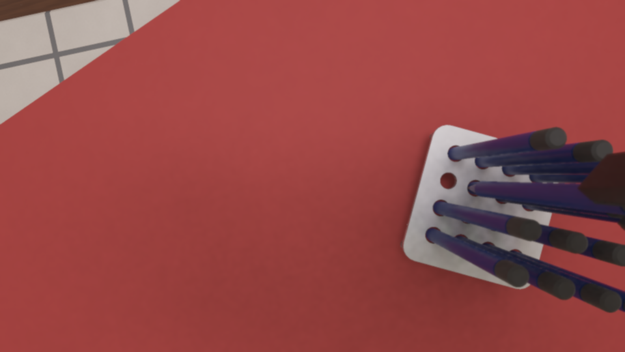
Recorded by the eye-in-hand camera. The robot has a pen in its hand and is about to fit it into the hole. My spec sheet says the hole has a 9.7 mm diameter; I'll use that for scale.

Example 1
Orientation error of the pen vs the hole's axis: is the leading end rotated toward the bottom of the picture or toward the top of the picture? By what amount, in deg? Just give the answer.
0°
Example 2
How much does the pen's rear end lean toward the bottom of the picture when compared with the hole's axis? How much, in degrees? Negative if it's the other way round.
0
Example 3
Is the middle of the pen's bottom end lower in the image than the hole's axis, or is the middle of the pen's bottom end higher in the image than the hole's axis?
Lower
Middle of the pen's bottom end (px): (468, 187)
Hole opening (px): (448, 180)
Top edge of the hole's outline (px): (448, 172)
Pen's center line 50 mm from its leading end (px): (516, 191)
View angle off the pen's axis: 20°
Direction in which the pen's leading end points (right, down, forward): [0.00, 0.00, 1.00]
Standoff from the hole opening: 29.6 mm
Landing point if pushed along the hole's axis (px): (449, 186)
